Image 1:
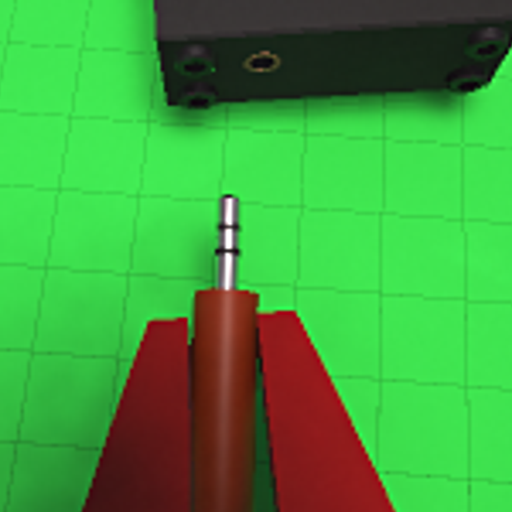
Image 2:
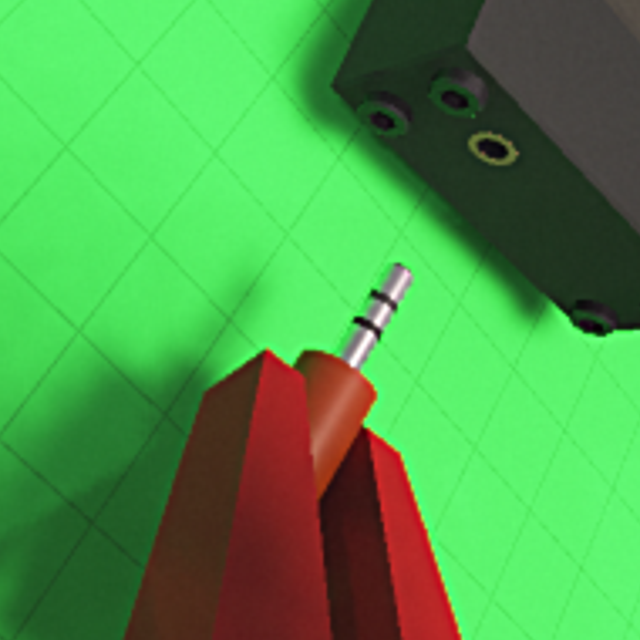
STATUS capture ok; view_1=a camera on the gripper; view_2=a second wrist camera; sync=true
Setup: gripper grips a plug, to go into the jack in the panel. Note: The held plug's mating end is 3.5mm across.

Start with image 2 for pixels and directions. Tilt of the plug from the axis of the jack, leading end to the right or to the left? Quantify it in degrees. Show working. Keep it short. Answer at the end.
Leading end at [402, 270]
10 mm back along its center line: [357, 344]
If it were straight, that would be at [369, 349]
The difference has a component of 13.1 px to the left
At about 9.75 px/mm, that's 13.1 / 9.75 = 1.3 mm
Its back end leans asin(1.3 / 10) = 7° that way, so its leading end points to the right
=> Right, 7°
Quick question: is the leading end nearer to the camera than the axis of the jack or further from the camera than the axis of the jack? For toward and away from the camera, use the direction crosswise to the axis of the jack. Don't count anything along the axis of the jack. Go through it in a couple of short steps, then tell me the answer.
Image 2: leading end at [402, 270], jack at [492, 148]
Image 1: leading end at [229, 197], jack at [262, 62]
Let g be the gap along the axis, d the offset away from image 2's camera, and s the offset to the right in image 2
s ≈ -4.4 mm
In image 2 it looks 15.5 mm out along the axis: 0.82 g + 0.57 d + 0.01 s = 15.5
In image 1 it looks -6.5 mm across the axis (right is positive): 0.56 d + 0.83 s = -6.5
Solving: g = 22.5 mm, d = -5.1 mm
=> Nearer
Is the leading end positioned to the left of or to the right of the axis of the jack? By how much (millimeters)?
Left, 4.4 mm
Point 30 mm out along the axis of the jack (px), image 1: [279, 246]
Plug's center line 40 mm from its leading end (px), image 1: [220, 490]
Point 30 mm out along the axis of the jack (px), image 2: [408, 364]
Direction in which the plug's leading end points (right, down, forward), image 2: [0.49, -0.74, 0.47]
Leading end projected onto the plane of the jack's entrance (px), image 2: [467, 111]
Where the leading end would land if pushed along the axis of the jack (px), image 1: [219, 61]
